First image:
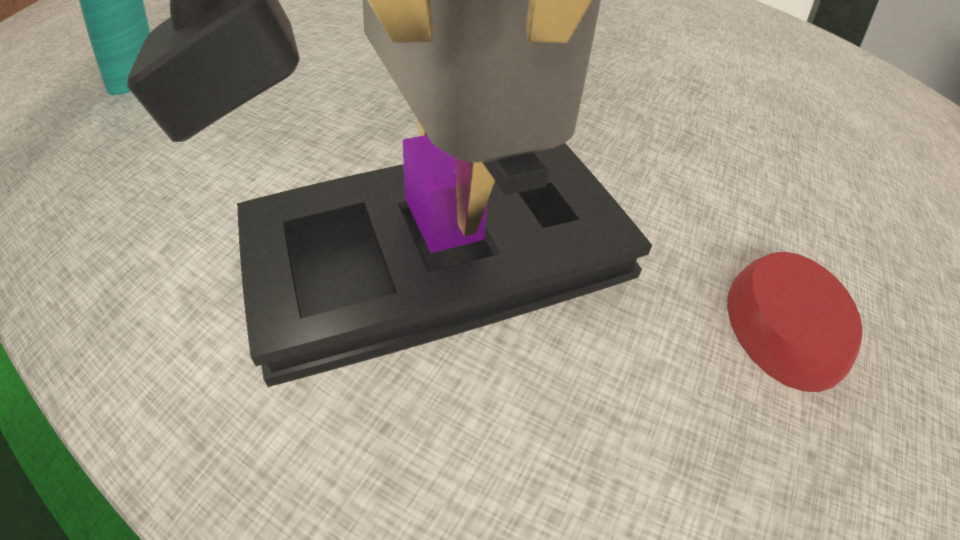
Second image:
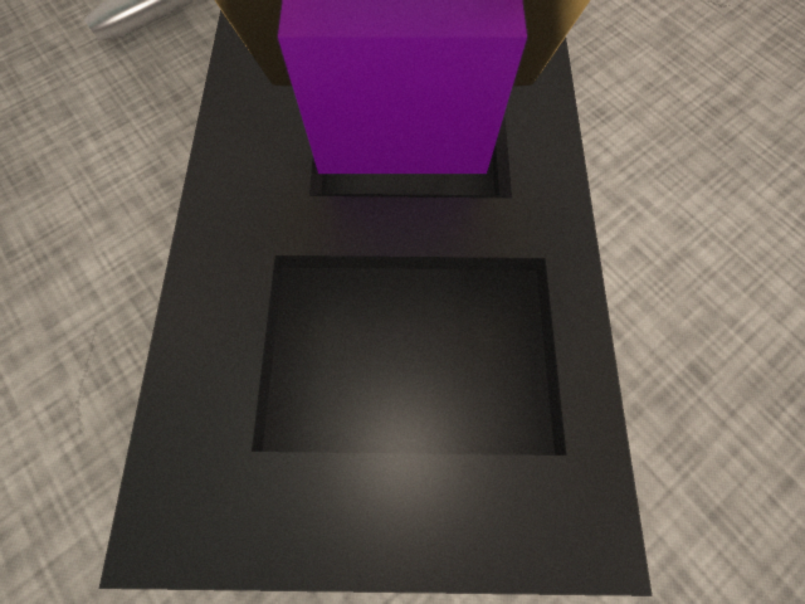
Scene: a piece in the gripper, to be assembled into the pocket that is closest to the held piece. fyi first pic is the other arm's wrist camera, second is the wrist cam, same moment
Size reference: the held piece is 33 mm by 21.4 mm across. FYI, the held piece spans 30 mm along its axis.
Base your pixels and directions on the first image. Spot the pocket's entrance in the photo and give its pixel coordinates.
(446, 227)
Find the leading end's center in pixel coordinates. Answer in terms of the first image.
(442, 218)
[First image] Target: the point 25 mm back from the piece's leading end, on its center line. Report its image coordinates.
(443, 167)
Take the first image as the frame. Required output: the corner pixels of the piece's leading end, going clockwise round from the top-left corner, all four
(405, 198), (453, 187), (484, 239), (430, 253)
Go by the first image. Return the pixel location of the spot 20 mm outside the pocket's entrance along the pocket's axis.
(447, 188)
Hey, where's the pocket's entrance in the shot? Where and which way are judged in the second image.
(410, 137)
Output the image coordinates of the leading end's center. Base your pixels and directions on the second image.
(402, 129)
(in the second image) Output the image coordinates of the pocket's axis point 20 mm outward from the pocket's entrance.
(412, 56)
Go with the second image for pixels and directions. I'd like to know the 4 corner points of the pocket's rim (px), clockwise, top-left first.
(328, 90), (494, 91), (501, 189), (319, 187)
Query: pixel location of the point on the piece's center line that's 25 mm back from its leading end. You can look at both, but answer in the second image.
(402, 11)
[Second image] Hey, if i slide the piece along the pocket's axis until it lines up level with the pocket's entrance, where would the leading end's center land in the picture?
(402, 141)
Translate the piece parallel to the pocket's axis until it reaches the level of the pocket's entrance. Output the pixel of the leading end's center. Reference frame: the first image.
(442, 224)
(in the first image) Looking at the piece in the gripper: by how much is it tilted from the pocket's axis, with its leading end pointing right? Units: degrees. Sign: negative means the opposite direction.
0
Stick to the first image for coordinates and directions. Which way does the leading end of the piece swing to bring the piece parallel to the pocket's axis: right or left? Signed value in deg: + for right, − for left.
0
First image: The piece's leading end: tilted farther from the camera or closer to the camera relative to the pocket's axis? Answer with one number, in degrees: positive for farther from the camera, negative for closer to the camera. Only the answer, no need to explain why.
0
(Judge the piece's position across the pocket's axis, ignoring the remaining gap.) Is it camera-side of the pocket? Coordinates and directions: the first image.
No.
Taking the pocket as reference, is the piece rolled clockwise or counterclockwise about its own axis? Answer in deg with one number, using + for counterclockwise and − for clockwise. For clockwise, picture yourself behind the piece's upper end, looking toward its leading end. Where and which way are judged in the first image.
1
